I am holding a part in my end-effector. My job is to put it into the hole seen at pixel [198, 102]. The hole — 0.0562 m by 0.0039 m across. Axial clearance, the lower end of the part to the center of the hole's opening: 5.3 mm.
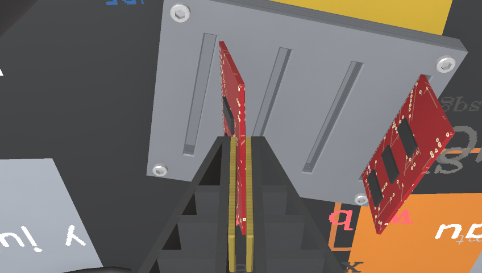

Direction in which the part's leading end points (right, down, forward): [-0.20, -0.52, 0.83]
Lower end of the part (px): (224, 113)
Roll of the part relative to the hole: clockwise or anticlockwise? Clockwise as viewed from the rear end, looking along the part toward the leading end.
Anticlockwise
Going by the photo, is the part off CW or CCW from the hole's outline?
It's off 12° CCW.
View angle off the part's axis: 30°
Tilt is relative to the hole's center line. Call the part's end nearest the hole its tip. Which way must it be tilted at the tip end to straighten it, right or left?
right
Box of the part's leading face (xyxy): [218, 42, 228, 172]
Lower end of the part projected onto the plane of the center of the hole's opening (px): (224, 104)
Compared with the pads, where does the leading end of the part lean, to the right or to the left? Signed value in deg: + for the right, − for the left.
-11
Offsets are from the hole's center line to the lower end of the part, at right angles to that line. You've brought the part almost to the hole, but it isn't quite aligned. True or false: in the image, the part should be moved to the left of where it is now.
True
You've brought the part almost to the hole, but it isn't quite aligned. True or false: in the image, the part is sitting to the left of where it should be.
False
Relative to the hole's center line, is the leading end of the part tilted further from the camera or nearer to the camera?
Further
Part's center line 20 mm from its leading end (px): (234, 143)
